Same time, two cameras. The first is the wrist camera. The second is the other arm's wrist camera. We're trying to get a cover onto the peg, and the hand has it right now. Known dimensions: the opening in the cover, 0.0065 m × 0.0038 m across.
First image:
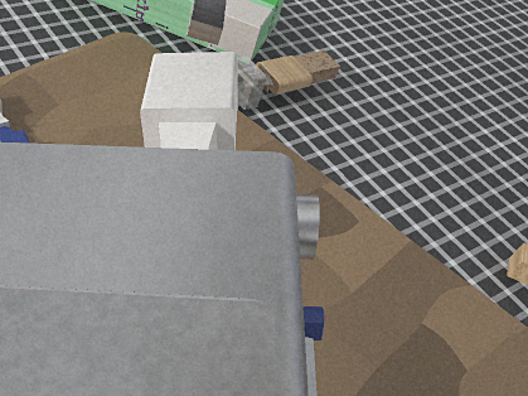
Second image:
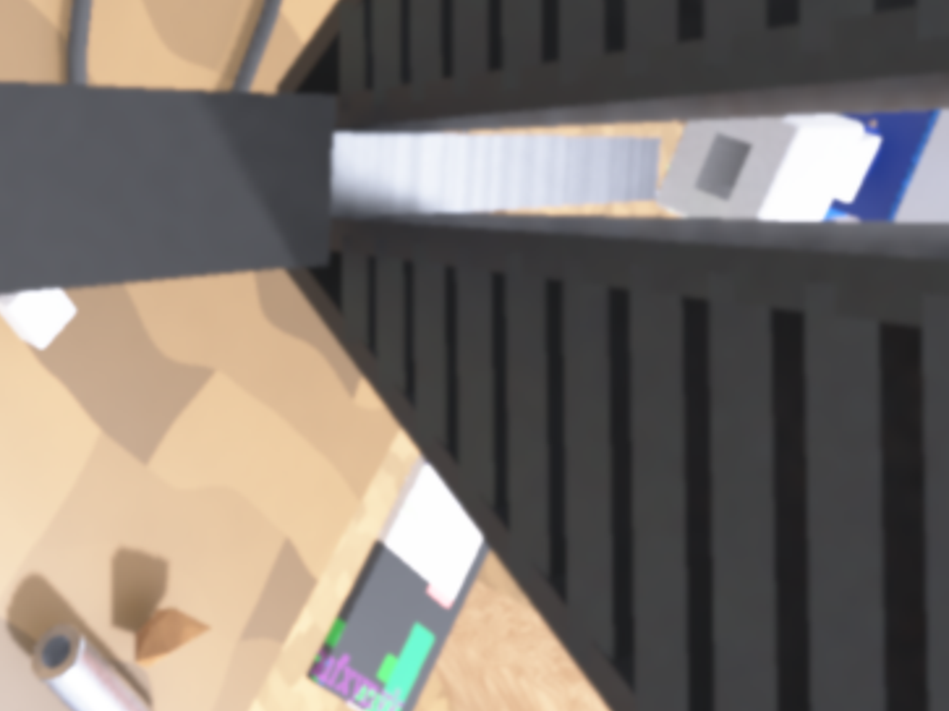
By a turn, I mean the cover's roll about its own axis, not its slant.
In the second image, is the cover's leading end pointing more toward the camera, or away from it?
Toward

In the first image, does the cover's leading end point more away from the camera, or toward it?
Away
